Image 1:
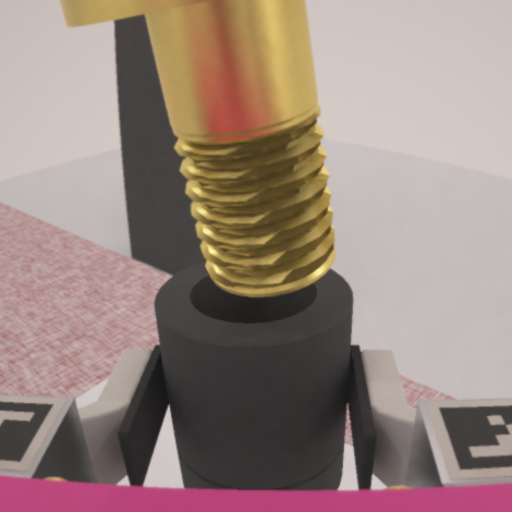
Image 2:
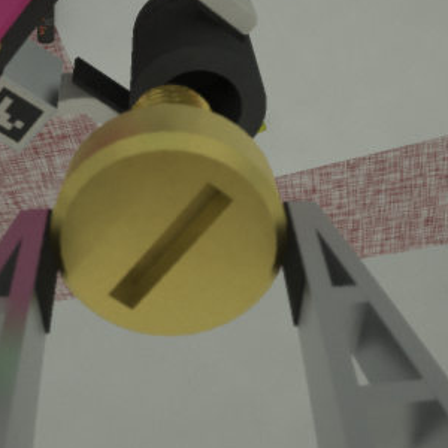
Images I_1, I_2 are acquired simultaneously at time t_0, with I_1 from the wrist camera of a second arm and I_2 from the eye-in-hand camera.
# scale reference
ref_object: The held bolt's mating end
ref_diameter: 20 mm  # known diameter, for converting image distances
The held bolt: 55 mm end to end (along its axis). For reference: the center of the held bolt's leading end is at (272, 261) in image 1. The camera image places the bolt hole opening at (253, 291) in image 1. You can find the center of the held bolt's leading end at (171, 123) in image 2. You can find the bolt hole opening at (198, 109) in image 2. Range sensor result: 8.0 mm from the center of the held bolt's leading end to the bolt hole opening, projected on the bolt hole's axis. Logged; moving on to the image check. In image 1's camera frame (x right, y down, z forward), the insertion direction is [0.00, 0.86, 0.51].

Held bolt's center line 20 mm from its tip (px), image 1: (249, 136)
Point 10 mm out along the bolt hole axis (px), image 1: (251, 235)
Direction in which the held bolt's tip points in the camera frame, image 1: [0.13, 0.77, 0.63]
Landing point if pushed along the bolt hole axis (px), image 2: (170, 105)
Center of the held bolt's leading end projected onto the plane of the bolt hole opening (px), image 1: (273, 307)
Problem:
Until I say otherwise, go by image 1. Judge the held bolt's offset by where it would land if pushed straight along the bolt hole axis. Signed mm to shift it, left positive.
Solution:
3.2 mm
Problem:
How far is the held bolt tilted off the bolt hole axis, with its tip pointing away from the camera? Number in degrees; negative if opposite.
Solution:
+8
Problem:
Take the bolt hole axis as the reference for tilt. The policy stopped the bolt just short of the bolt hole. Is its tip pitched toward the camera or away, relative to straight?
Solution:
Its tip is pitched away from the camera.
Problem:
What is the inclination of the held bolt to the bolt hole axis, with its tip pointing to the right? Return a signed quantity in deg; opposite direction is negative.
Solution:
+8
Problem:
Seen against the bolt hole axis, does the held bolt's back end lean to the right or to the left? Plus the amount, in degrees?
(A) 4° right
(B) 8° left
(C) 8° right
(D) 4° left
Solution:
B
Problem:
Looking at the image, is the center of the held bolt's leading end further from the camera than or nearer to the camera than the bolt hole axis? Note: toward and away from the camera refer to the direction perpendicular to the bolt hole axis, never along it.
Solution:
Nearer
